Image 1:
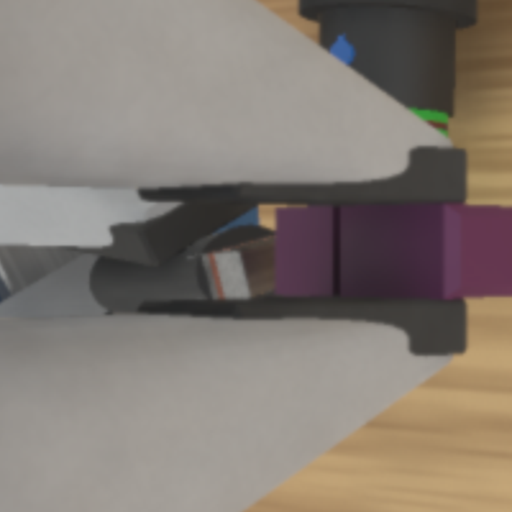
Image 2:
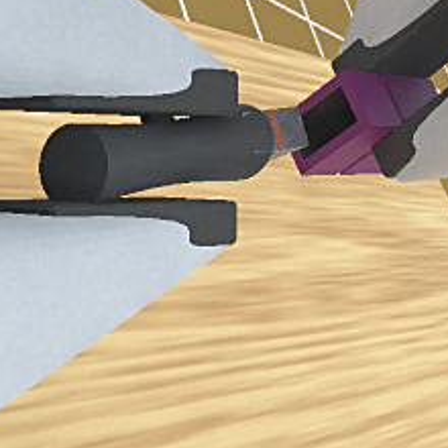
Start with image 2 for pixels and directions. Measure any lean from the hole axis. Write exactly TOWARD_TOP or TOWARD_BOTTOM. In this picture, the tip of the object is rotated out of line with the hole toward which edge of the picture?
TOWARD_TOP
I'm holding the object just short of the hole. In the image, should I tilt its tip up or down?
Down
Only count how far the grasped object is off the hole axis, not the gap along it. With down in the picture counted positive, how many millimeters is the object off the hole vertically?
2.0 mm
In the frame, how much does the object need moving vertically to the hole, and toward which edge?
2.0 mm, toward the top edge
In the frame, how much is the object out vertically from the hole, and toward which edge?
2.0 mm, toward the bottom edge
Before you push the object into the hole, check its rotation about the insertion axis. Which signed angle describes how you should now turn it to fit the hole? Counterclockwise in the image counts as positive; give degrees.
+13.6°
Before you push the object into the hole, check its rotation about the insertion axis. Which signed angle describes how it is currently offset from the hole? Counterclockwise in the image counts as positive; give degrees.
-13.6°
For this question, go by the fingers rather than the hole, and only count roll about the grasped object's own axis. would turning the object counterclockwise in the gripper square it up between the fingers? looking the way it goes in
no
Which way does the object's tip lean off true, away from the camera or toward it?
Toward
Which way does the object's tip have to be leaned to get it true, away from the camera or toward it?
Away
